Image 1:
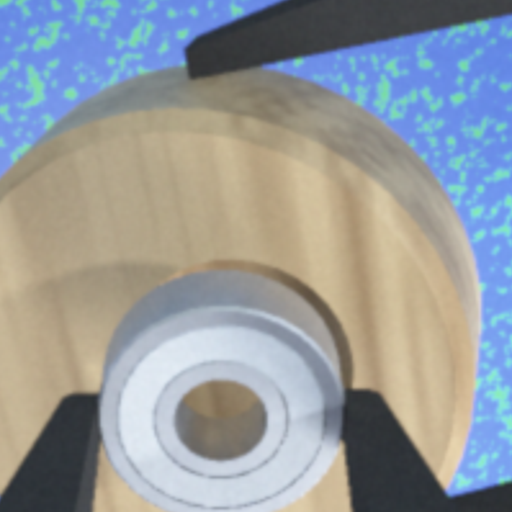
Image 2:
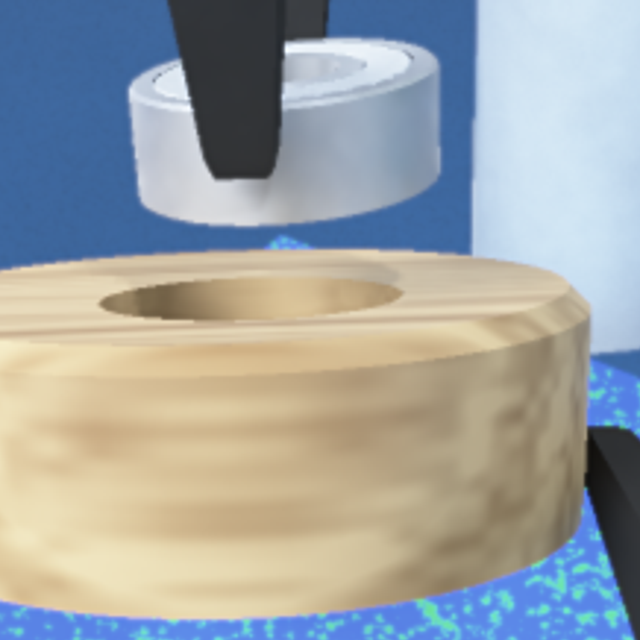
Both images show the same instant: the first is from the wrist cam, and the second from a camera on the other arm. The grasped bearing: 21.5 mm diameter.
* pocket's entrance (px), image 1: (237, 368)
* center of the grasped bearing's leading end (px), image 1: (220, 379)
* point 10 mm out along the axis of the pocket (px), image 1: (217, 416)
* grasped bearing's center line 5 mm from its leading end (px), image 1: (220, 405)
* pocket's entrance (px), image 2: (249, 297)
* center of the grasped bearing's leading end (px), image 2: (288, 180)
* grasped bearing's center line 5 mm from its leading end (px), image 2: (283, 109)
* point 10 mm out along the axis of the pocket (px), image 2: (246, 157)
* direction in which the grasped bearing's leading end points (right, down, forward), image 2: [0.10, 0.87, 0.48]
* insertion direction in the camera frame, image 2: [0.04, 0.95, 0.31]
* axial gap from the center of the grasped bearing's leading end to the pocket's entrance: 8.3 mm
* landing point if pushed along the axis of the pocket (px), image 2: (289, 296)
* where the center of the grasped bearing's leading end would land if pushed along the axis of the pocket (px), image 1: (237, 340)
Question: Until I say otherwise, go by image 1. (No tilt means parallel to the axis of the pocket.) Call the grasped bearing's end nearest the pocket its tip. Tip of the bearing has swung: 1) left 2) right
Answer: 1
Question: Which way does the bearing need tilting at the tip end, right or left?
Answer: Right
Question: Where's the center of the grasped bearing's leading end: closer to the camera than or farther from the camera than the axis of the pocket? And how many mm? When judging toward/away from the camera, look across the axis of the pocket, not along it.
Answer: 2.8 mm closer
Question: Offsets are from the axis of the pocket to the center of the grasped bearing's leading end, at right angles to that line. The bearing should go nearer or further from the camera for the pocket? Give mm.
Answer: Further, 2.8 mm.
